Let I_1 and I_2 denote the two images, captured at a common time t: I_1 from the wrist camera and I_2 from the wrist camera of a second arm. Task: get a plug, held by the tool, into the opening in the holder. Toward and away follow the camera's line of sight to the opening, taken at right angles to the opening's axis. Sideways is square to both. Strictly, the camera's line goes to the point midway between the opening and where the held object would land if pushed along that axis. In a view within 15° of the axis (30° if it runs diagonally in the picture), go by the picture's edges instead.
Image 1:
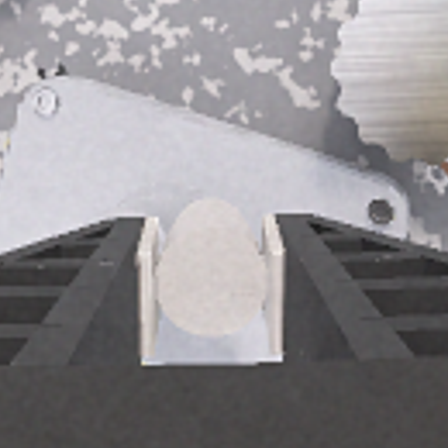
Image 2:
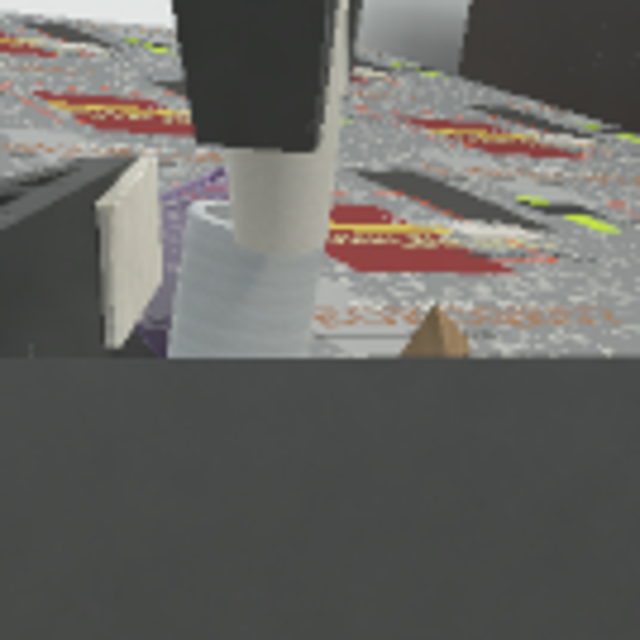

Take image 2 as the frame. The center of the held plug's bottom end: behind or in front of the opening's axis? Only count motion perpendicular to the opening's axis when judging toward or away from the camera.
In front
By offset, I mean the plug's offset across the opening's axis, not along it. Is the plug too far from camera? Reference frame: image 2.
No
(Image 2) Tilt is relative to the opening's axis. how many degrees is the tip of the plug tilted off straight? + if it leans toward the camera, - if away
-10.4°
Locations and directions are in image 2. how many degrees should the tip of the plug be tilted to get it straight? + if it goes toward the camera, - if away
+10.4°
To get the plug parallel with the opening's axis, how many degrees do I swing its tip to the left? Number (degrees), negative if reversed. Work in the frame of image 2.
7.5
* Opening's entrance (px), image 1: x=119, y=265
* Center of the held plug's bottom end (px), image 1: x=210, y=234
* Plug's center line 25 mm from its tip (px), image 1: x=211, y=275
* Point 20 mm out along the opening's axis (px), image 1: x=80, y=285
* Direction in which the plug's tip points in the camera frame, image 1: [0.10, -0.13, 0.99]
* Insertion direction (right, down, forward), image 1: [0.30, -0.03, 0.95]
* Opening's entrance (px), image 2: x=258, y=216
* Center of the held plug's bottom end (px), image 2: x=280, y=236
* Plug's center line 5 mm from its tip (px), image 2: x=281, y=196
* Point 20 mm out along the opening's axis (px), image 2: x=282, y=61
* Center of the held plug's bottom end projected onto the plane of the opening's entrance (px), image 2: x=278, y=247
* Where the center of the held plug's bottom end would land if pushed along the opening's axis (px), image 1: x=212, y=233
